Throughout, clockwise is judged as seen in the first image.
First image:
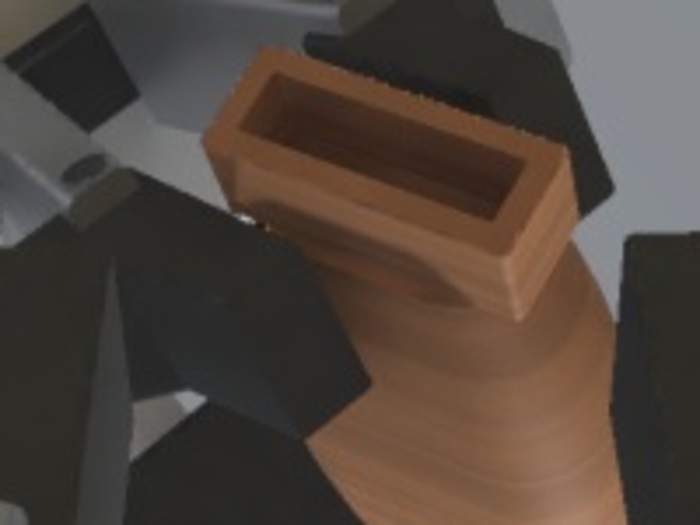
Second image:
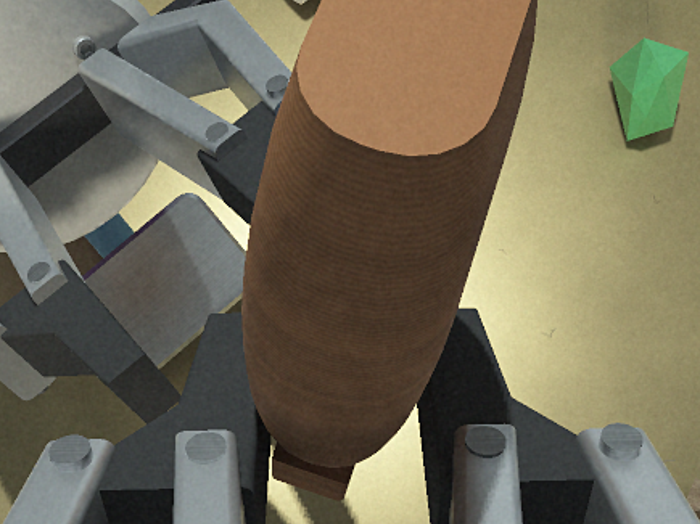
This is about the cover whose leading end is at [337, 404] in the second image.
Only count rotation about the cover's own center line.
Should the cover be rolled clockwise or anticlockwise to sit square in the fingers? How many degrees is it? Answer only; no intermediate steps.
clockwise, 19°
